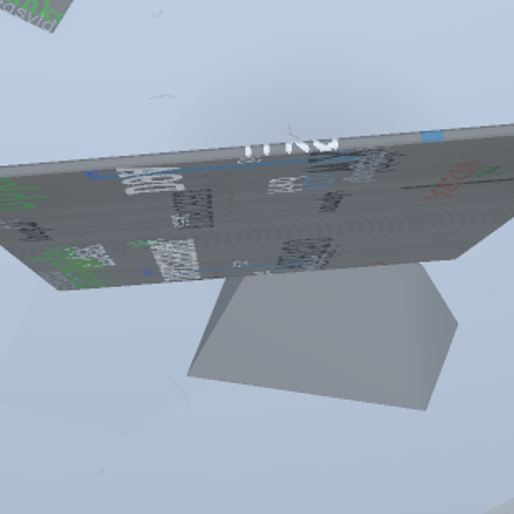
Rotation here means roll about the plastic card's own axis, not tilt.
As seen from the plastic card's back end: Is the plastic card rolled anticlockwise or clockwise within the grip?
anticlockwise
